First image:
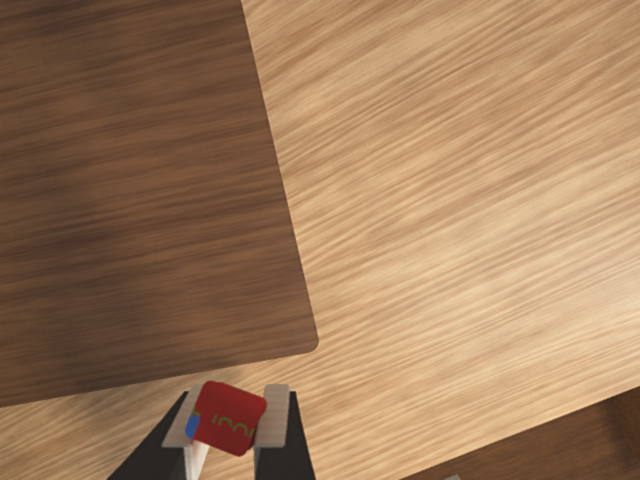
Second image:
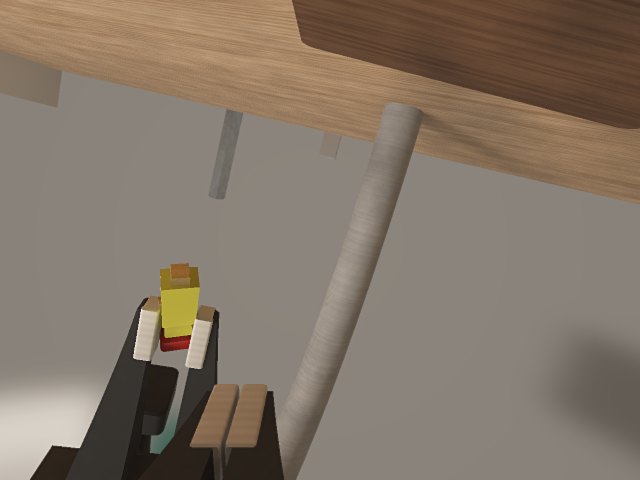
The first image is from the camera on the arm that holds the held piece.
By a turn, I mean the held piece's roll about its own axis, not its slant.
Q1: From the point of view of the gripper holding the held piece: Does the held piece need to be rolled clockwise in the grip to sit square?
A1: no
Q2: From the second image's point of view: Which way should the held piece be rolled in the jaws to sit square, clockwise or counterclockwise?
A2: clockwise
